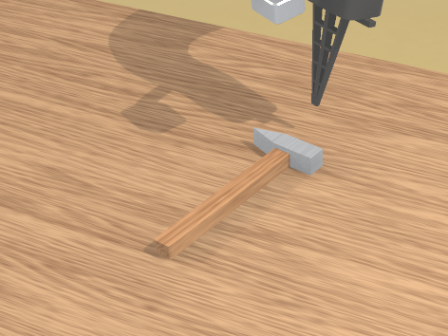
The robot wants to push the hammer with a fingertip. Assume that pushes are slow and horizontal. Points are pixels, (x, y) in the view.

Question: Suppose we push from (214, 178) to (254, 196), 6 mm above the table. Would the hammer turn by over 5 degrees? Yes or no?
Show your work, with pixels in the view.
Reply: In the view, it goes mostly right.
The center of mass is at (282, 157).
The push's line passes below the center of mass.
Pushing right, below the center of mass, turns it counterclockwise.
Answer: Yes
